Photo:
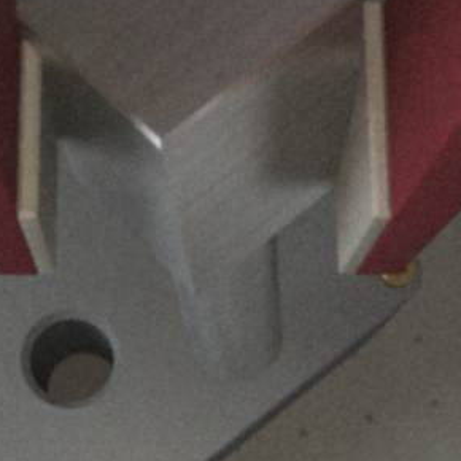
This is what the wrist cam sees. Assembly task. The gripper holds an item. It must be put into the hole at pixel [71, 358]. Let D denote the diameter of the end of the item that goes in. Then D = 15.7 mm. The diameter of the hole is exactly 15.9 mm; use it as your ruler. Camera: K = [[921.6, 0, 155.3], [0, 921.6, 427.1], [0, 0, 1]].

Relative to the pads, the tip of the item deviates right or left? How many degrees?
right, 9 deg
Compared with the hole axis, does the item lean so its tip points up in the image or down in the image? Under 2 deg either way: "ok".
down
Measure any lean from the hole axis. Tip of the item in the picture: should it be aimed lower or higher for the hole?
higher
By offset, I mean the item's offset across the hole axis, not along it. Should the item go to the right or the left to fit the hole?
It should go to the left.
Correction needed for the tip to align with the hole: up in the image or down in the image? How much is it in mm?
down, 0.6 mm
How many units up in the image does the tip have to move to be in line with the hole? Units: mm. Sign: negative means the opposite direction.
-0.6
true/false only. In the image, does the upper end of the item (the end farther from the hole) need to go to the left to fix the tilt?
false
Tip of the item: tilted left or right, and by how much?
Right by 9°
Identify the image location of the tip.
(237, 339)
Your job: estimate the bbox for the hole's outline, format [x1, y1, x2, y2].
[28, 316, 113, 400]
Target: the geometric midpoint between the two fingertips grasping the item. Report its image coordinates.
(196, 180)
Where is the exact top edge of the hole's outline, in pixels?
(71, 316)
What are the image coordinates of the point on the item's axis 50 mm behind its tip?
(206, 158)
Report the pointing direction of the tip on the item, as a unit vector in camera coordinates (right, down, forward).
[0.16, 0.35, 0.92]
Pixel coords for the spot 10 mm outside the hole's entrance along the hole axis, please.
(66, 346)
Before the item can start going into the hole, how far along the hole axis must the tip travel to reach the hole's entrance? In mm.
Can't tell exactly when looking along the axis: about 6 to 24 mm. A look from the side would settle it.
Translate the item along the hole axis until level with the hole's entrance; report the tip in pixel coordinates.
(231, 355)
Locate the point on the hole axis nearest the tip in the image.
(64, 342)
